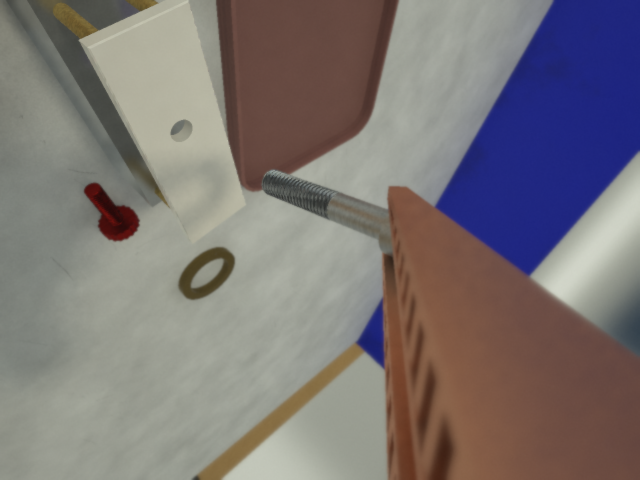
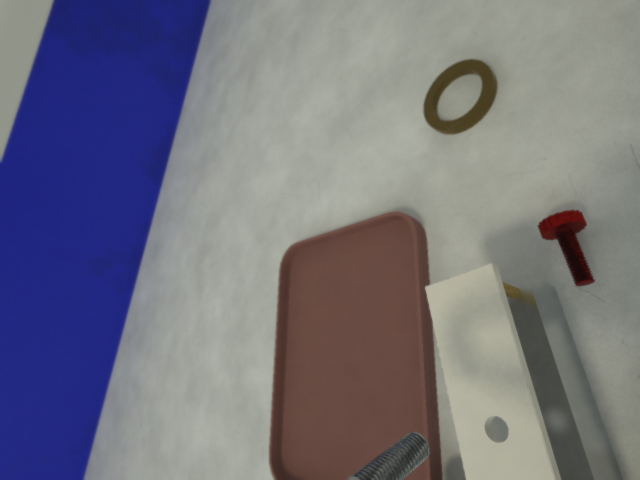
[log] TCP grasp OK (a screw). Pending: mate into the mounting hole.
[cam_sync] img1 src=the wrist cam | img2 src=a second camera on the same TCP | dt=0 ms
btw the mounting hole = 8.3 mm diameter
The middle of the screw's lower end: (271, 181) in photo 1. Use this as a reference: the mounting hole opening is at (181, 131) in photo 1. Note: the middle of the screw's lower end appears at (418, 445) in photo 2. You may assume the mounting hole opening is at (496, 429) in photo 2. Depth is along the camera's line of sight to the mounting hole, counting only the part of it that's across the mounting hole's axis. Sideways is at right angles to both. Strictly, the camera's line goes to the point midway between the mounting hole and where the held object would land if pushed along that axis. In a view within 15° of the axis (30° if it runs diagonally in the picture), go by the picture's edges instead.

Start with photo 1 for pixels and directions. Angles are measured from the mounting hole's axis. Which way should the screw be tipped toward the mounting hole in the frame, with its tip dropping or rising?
rising
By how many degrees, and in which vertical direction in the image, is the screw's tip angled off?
13° down
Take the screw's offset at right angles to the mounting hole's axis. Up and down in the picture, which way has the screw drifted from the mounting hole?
Up
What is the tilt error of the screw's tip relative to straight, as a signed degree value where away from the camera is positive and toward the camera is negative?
+15°
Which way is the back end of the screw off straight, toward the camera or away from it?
Toward the camera, by 15°.
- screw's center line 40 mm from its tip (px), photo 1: (380, 223)
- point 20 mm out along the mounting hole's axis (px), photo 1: (218, 162)
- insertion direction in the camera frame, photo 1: [-0.70, -0.60, 0.38]
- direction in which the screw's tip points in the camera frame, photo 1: [-0.73, -0.33, 0.59]
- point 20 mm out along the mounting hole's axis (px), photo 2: (467, 433)
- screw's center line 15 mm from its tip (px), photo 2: (386, 470)
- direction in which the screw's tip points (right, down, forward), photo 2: [0.71, -0.10, 0.69]
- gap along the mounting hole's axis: 38.8 mm
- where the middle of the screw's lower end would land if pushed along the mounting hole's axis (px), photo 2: (481, 435)
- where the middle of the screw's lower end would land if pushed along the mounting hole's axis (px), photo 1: (195, 118)
